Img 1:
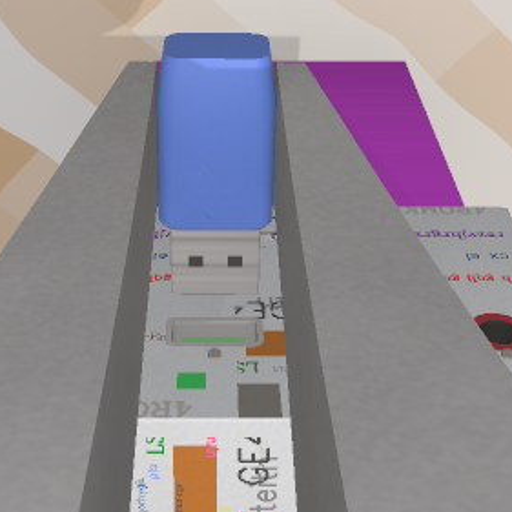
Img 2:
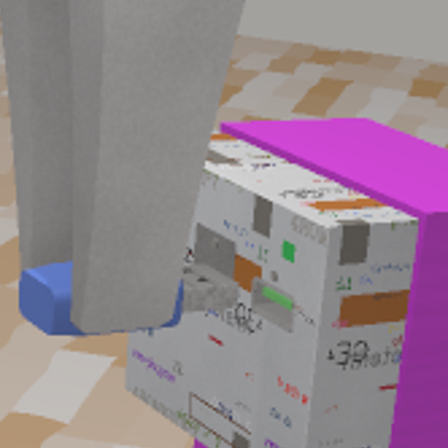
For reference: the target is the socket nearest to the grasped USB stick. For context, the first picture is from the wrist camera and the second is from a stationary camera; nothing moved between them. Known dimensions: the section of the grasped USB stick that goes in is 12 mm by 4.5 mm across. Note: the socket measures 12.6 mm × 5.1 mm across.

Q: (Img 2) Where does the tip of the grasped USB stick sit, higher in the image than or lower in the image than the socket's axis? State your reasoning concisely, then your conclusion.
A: Tip at (221, 285), socket at (272, 304)
Gap along the axis ≈ 11.4 mm
Pushed straight in, it lands at (275, 280)
Its miss has a component of 23.6 px toward the top of the picture
Scale that way ≈ 5.52 px/mm
Offset = 23.6 / 5.52 = 4.3 mm
=> Higher
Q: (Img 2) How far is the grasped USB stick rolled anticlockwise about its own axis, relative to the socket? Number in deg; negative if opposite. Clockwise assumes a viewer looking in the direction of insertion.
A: -1
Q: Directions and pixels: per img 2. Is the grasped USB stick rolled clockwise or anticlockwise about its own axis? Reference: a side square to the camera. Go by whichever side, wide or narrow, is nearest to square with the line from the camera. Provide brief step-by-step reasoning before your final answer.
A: Across its tip, its midline runs from (220, 297) to (222, 273)
Square to the camera, that would run from (222, 297) to (220, 272)
So it's rolled about 21° clockwise
=> Clockwise
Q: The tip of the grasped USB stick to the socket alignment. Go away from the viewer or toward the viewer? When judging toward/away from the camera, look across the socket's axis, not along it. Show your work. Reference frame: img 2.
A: Img 2: tip at (221, 285), socket at (272, 304)
Img 1: tip at (215, 286), socket at (214, 331)
Let g be the gap along the axis, d the offset away from img 2's camera, and s the offset downward in img 2
s ≈ -4.3 mm
In img 2 it looks 8.7 mm out along the axis: 0.84 g + 0.54 d = 8.7
In img 1 it looks 0.0 mm across the axis (right is positive): 0.93 d - 0.36 s = 0.0
Solving: g = 11.4 mm, d = -1.7 mm
=> Away
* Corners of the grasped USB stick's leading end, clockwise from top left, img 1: (172, 276), (257, 277), (258, 296), (171, 295)
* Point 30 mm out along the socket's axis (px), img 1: (215, 153)
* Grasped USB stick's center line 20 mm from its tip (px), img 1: (215, 160)
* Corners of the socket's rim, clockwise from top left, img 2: (255, 280), (293, 301), (290, 328), (252, 306)
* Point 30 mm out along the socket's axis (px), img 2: (127, 319)
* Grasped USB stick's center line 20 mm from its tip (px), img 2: (121, 294)
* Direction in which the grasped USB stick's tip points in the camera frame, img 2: [0.82, -0.16, 0.54]
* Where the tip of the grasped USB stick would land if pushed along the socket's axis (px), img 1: (214, 351)
